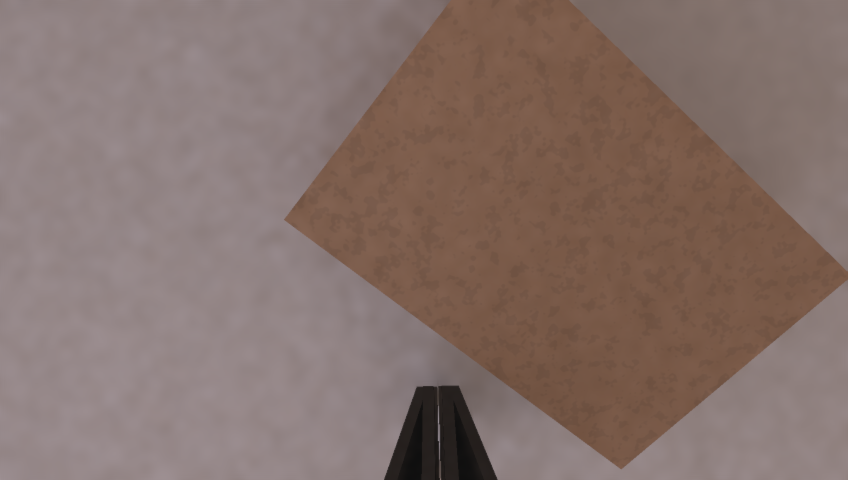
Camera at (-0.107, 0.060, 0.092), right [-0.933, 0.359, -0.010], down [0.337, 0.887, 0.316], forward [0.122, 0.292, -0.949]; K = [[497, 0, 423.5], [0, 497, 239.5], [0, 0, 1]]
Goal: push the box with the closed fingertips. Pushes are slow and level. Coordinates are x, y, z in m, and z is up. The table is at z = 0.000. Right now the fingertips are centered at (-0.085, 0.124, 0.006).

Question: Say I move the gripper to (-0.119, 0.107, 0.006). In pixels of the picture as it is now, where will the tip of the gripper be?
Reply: (580, 295)

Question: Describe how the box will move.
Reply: It slides, and turns counterclockwise by about 25° (seen from above).

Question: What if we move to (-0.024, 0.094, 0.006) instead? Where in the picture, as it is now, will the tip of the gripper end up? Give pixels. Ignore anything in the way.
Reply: (113, 390)
